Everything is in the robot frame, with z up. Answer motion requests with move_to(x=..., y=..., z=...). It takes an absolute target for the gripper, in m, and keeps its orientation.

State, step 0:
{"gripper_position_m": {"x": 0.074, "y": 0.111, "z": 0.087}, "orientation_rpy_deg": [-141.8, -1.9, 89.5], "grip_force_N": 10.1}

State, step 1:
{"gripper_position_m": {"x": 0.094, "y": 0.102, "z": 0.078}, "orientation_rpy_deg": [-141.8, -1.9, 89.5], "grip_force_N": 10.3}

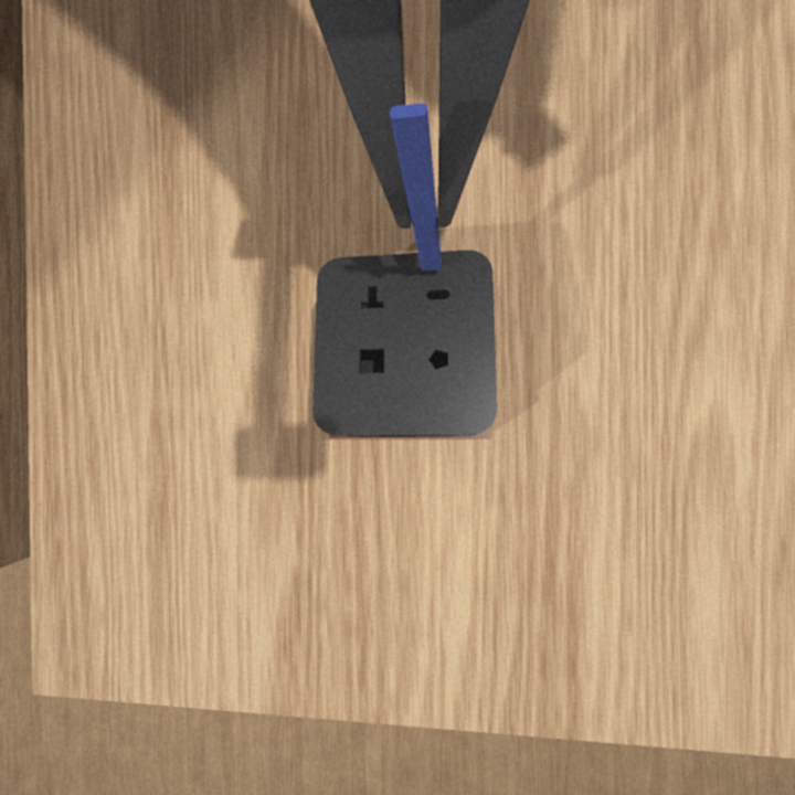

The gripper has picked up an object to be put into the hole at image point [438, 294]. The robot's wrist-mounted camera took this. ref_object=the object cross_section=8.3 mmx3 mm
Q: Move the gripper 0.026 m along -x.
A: move_to(x=0.068, y=0.102, z=0.078)
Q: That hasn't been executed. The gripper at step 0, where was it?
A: {"x": 0.074, "y": 0.111, "z": 0.087}
